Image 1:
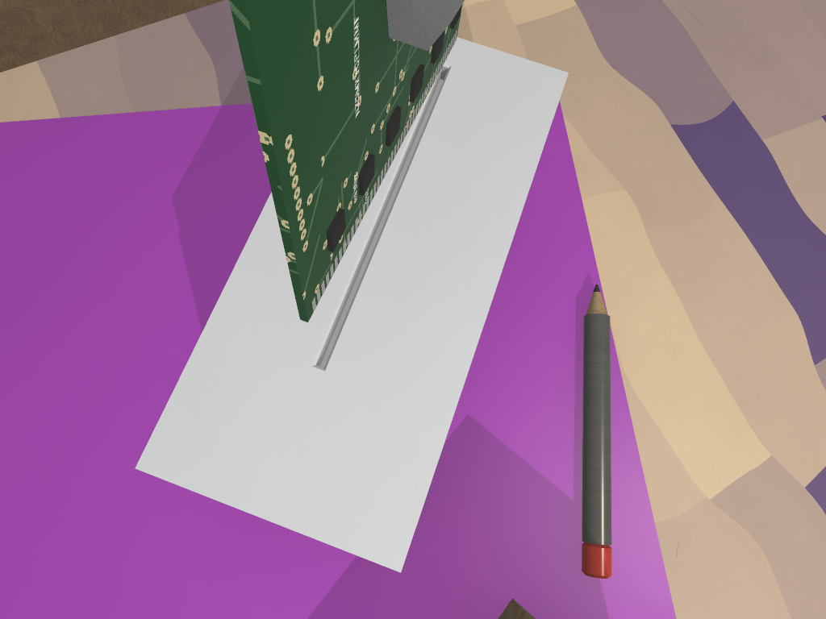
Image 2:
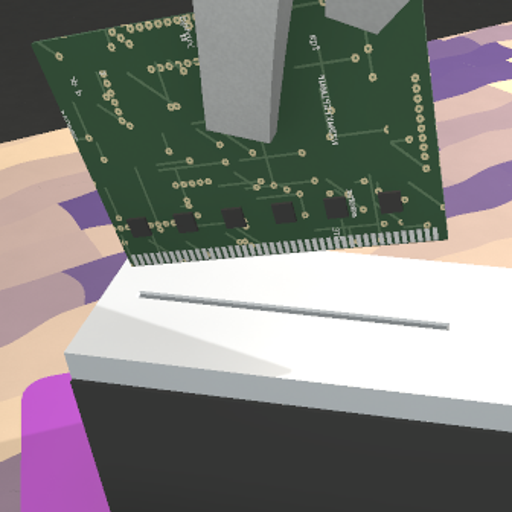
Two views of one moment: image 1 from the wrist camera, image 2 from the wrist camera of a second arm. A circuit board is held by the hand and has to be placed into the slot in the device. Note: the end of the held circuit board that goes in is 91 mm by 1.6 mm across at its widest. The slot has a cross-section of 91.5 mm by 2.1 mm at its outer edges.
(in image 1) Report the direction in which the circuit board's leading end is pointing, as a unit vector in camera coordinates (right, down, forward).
[-0.08, 0.47, 0.88]

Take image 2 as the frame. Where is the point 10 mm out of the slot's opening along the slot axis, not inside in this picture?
(288, 281)

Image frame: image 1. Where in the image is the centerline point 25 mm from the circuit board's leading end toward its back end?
(398, 57)

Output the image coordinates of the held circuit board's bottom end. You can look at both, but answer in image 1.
(392, 155)

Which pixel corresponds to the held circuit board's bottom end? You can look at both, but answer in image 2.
(280, 252)

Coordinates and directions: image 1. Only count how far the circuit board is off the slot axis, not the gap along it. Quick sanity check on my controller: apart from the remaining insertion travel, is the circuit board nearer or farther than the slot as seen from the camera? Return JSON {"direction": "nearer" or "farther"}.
{"direction": "farther"}

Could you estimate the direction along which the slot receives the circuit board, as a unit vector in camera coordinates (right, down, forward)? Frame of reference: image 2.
[-0.01, 0.75, 0.66]

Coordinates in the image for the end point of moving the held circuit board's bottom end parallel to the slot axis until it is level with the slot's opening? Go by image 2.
(282, 308)

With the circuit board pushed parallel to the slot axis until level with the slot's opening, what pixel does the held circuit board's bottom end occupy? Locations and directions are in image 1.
(392, 196)

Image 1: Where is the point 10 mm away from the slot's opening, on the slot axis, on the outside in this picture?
(387, 182)

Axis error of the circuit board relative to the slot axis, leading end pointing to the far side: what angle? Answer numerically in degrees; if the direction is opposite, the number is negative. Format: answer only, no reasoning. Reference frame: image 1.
-12

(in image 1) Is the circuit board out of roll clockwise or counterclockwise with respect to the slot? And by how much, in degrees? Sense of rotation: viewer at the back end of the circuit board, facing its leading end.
Clockwise, 1 deg

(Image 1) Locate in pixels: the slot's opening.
(388, 202)

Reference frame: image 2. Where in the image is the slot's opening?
(289, 310)

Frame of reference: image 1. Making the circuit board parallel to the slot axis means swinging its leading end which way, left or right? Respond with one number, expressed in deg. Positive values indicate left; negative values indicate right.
-3

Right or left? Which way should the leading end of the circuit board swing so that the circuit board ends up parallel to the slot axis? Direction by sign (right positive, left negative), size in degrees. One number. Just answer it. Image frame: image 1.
3

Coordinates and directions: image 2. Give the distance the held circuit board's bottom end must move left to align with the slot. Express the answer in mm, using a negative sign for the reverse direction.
-1.9
